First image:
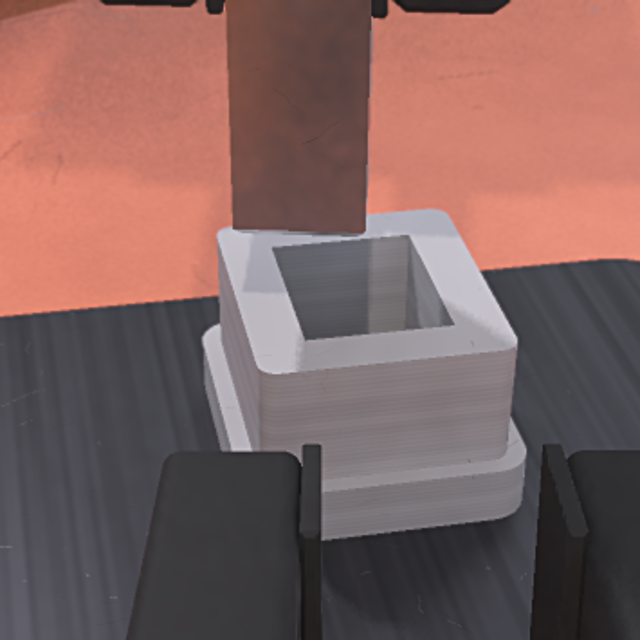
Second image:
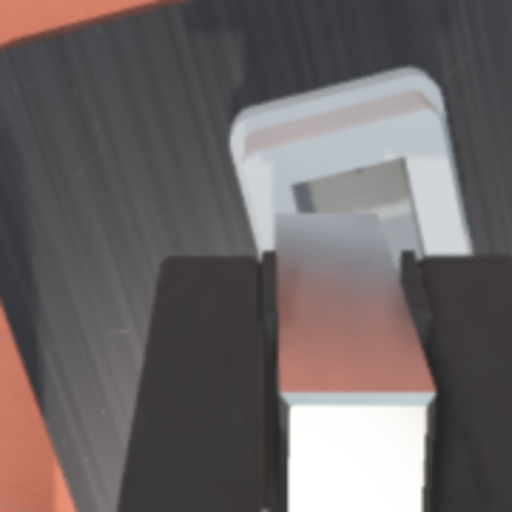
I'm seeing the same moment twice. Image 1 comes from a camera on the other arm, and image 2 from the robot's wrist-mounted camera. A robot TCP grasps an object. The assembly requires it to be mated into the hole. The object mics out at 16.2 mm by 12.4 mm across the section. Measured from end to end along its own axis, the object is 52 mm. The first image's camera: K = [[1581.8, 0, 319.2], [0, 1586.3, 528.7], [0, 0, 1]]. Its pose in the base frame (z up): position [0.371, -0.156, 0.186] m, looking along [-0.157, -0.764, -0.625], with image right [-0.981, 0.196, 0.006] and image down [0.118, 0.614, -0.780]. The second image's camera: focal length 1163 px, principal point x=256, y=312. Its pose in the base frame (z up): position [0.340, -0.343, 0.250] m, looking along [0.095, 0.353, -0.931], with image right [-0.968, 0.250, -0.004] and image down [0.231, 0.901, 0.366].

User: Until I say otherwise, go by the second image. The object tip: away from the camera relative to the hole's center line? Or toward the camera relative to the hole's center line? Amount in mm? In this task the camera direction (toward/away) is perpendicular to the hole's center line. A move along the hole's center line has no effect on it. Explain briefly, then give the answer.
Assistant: The second image: tip at x=324, y=274, hole at x=363, y=238
The first image: tip at x=304, y=199, hole at x=359, y=284
Let g be the gap along the axis, d the offset away from the second image's camera, and s the offset to the right in the second image
s ≈ -5.8 mm
In the second image it looks 3.0 mm out along the axis: 0.32 g + 0.95 d + 0.06 s = 3.0
In the first image it looks 8.1 mm out along the axis: 0.87 g - 0.49 d + 0.1 s = 8.1
Solving: g = 10.1 mm, d = 0.1 mm
Answer: Away, 0.1 mm
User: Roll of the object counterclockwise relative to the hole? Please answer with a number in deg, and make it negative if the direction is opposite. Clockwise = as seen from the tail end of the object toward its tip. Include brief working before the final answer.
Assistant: Across its tip, its midline runs from x=280, y=274 to x=367, y=274
Matched to the hole, that would run from x=282, y=284 to x=366, y=264
So it's rolled about 14° clockwise
Answer: -14
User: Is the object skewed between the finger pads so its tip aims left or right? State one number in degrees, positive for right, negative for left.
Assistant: 0
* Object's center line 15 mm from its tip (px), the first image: x=304, y=50
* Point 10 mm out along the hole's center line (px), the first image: x=361, y=195
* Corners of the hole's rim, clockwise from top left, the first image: x=271, y=247, x=409, y=234, x=455, y=325, x=304, y=340
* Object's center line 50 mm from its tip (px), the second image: x=354, y=476
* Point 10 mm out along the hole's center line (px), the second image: x=370, y=263
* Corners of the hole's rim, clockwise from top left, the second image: x=290, y=184, x=405, y=156, x=434, y=290, x=324, y=316
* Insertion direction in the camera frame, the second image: [0.00, -0.37, 0.93]
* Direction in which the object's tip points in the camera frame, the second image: [0.00, -0.37, 0.93]
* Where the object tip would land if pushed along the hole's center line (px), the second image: x=320, y=249
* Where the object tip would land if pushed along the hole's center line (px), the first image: x=304, y=290
